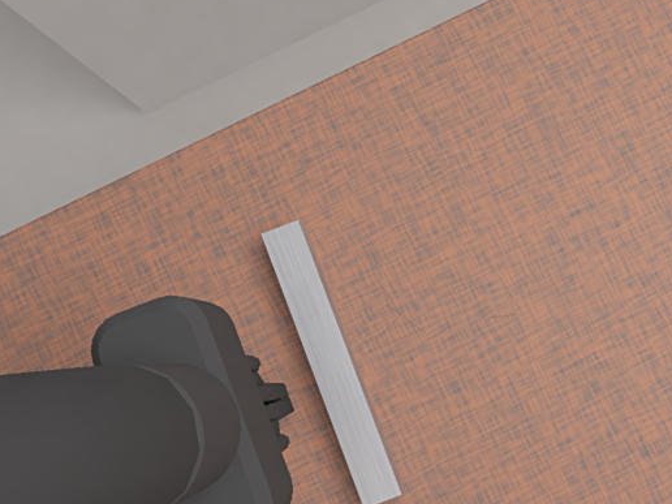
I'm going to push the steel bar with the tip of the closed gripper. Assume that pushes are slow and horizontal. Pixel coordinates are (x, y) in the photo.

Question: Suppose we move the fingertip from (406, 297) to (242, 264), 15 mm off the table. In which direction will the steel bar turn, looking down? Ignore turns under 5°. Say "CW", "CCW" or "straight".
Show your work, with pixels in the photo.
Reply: In the photo, it goes mostly left.
The center of mass is at (333, 362).
The push's line passes above the center of mass.
Pushing left, above the center of mass, turns it counterclockwise.
Answer: CCW
